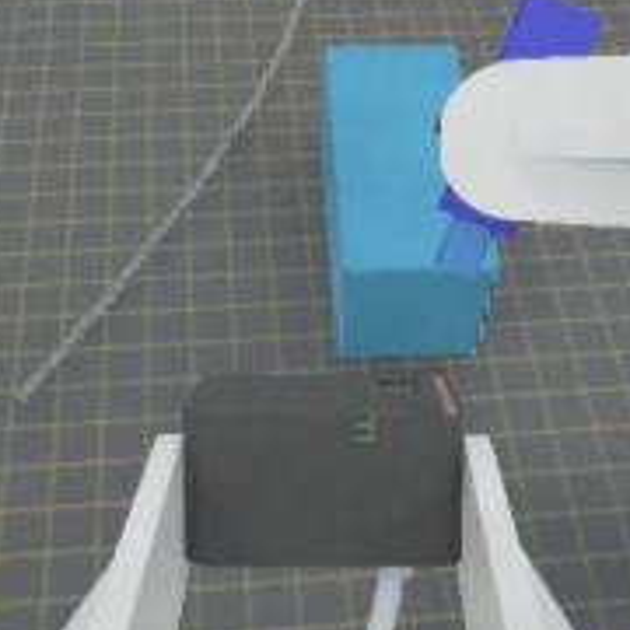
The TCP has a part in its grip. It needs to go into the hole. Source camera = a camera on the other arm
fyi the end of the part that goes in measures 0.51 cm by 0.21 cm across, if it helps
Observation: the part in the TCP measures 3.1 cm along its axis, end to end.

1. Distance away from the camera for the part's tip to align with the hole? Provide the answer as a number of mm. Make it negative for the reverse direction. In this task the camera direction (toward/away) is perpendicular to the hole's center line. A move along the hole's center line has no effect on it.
-0.7
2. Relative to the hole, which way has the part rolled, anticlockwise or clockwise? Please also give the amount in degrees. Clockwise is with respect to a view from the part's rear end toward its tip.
Can't tell exactly from this view: somewhere between 26° clockwise and 9° anticlockwise. I'd look again from closer, or from another side.
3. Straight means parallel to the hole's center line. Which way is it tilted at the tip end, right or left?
left
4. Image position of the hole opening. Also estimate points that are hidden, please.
x=397, y=382
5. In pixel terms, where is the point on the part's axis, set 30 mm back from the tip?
x=560, y=12
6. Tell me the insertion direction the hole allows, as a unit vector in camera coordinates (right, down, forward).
[0.00, 0.99, 0.10]
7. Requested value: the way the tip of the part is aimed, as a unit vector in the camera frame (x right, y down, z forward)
[-0.37, 0.93, 0.08]
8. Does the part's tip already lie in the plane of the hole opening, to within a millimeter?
No
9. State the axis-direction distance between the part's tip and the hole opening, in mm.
12.4 mm
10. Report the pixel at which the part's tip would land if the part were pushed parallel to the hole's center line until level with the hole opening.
x=453, y=382
